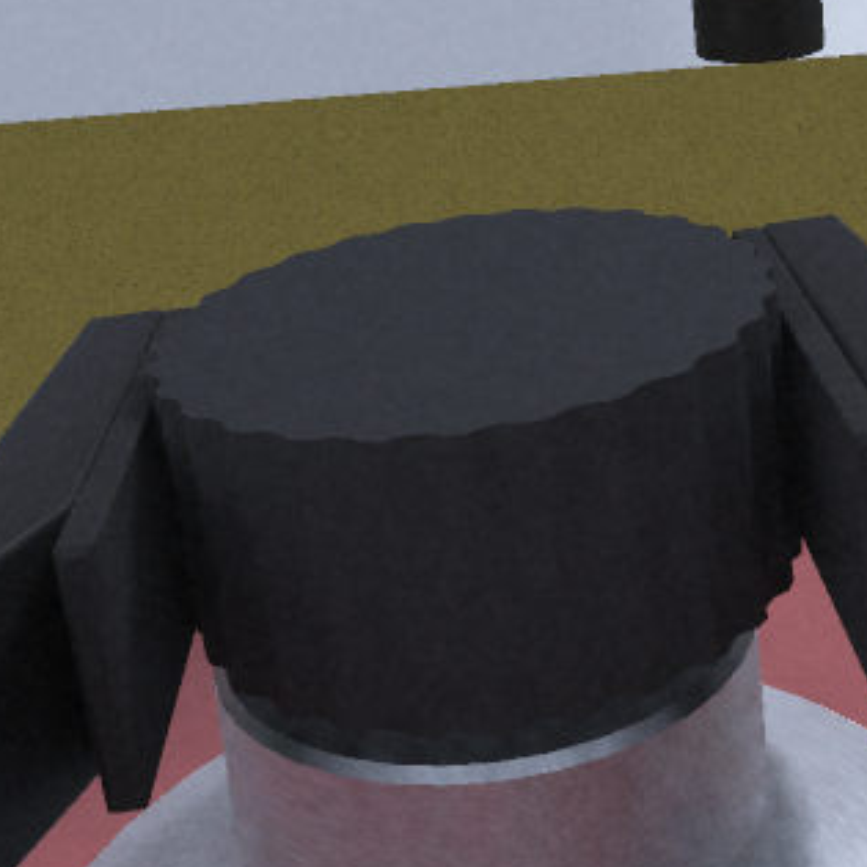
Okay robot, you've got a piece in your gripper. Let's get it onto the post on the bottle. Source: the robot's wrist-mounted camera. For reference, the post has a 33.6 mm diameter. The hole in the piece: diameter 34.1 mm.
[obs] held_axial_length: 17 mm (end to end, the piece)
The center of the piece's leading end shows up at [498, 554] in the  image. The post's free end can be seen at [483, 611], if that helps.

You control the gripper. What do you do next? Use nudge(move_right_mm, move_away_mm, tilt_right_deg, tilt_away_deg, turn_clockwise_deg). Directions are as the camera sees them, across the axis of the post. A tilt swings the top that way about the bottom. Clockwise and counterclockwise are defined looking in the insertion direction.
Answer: nudge(-1.3, -2.5, 2, 1, 0)
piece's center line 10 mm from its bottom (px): [476, 408]
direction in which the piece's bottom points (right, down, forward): [0.13, 0.97, 0.22]
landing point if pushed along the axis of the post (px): [501, 590]
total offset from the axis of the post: 2.8 mm
